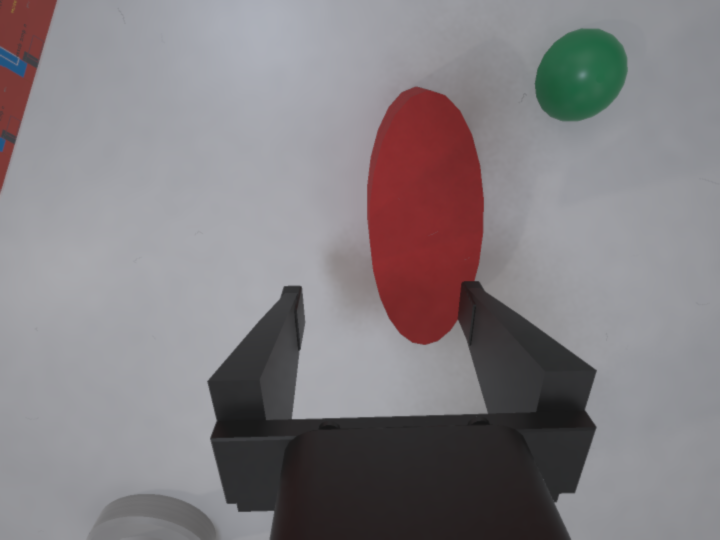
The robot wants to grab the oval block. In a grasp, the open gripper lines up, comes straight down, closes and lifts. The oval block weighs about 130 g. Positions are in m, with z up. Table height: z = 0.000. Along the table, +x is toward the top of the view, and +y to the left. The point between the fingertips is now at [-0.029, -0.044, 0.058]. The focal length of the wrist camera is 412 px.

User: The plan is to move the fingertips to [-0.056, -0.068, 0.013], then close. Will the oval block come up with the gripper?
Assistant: Yes.

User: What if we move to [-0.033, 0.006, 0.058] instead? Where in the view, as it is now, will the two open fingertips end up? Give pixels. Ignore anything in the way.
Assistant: [183, 315] and [337, 311]

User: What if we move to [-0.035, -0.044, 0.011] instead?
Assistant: [314, 267] and [436, 264]

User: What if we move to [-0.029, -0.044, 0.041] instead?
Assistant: [308, 284] and [449, 280]

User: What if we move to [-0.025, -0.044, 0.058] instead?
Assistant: [303, 297] and [460, 293]
